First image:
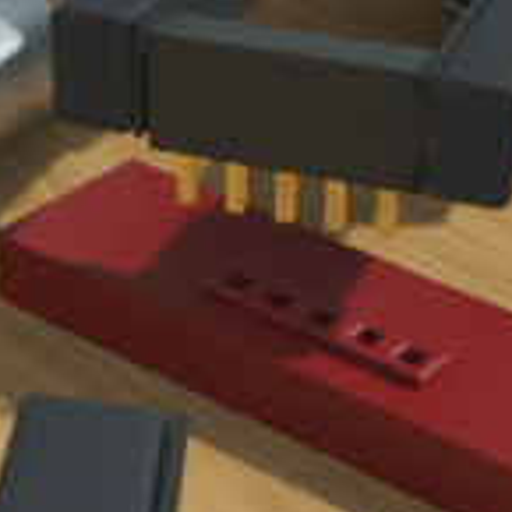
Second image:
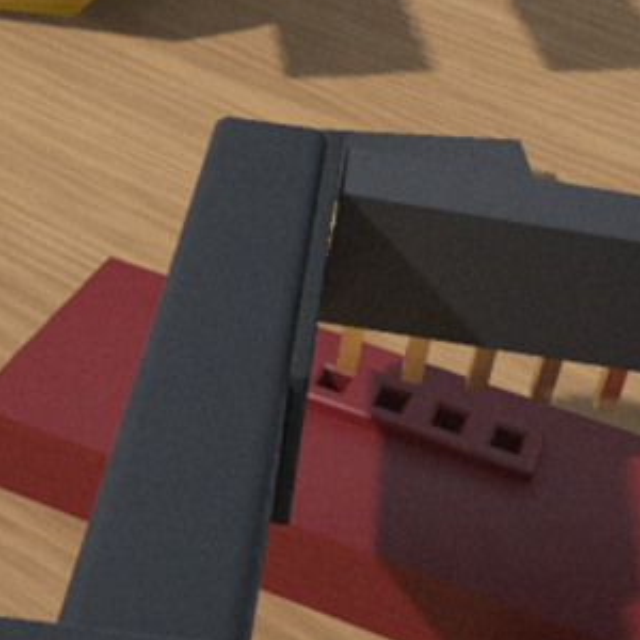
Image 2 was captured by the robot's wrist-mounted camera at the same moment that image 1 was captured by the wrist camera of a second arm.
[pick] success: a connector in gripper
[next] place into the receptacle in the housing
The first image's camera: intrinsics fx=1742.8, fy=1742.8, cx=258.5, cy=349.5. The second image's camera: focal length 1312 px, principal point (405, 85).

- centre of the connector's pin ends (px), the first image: (285, 217)
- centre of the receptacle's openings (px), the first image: (322, 315)
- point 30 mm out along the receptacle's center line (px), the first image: (334, 137)
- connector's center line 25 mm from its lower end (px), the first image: (289, 64)
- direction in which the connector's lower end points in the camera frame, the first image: [-0.02, 0.85, 0.52]
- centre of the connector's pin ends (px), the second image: (475, 385)
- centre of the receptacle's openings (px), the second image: (390, 398)
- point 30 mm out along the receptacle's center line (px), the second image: (424, 209)
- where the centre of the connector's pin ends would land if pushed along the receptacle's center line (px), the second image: (461, 450)
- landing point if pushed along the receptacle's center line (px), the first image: (282, 277)
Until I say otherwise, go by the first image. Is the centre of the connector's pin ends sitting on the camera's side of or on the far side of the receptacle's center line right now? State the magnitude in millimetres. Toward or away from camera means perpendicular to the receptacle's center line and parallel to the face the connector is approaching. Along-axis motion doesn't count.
far side, 10 mm
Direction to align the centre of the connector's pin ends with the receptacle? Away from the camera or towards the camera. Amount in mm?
towards, 10 mm
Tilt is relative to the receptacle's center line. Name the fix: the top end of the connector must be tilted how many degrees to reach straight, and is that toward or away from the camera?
2 degrees toward the camera
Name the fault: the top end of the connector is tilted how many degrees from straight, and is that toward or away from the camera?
2 degrees away from the camera
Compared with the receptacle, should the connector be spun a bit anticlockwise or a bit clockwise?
clockwise
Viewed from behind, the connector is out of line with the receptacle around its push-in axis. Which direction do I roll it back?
Clockwise
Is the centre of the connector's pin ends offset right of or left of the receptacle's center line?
left
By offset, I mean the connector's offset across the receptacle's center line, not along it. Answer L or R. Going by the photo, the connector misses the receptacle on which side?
L
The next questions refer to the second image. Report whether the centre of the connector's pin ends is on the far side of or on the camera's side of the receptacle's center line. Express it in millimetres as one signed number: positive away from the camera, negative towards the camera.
-7
